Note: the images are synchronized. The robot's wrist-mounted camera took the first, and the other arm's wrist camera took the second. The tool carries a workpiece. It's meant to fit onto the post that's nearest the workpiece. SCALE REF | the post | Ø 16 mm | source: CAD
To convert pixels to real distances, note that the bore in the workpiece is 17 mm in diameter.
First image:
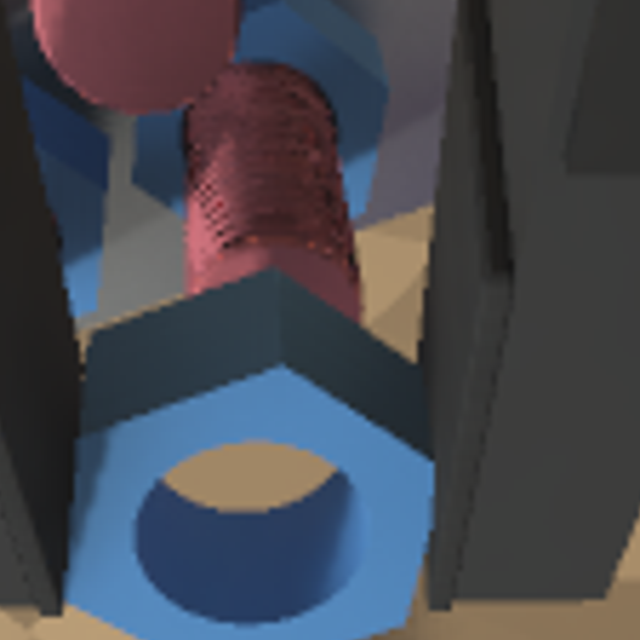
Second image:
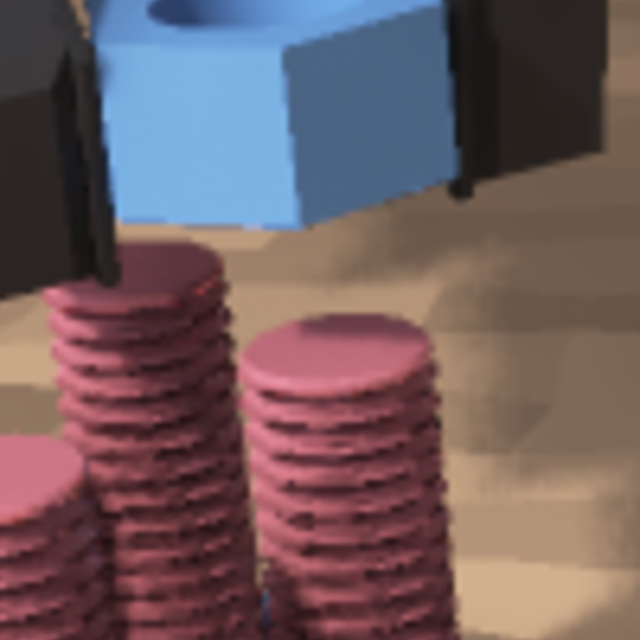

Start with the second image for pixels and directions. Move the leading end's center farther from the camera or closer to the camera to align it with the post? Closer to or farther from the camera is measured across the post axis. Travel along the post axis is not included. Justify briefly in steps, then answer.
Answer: The second image: leading end at (278, 173), post at (335, 346)
The first image: leading end at (246, 427), post at (277, 319)
Let g be the gap along the axis, d the offset away from the second image's camera, and s the offset to the right in the second image
s ≈ -3.0 mm
In the second image it looks 13.5 mm out along the axis: 0.94 g + 0.35 d = 13.5
In the first image it looks 8.2 mm out along the axis: 0.54 g - 0.8 d + 0.26 s = 8.2
Solving: g = 14.8 mm, d = -1.2 mm
Answer: Farther

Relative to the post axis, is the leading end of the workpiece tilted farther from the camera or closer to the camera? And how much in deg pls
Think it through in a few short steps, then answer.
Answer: If it were straight, the workpiece would be seen about 72° from end-on
It's seen about 73° from end-on
Its rear end leans 73 - 72 = 1° farther from the camera, so its leading end points closer to the camera
Answer: Closer, 1 degree

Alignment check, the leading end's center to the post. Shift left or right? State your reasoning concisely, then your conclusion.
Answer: Leading end at (278, 173), post at (335, 346)
Gap along the axis ≈ 14.9 mm
Pushed straight on, it lands at (297, 355)
Its miss has a component of 38.2 px left
Scale that way ≈ 12.77 px/mm
Offset = 38.2 / 12.77 = 3.0 mm
Answer: Right
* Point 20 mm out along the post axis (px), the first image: (290, 460)
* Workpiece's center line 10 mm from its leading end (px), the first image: (251, 506)
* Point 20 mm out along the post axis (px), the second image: (310, 100)
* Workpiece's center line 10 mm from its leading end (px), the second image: (264, 45)
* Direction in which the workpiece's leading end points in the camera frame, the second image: [0.09, 0.90, 0.42]
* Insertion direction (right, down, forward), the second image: [0.09, 0.90, 0.43]
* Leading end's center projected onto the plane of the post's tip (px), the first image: (240, 325)

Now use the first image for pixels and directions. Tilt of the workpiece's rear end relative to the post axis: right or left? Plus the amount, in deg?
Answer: 0 degrees
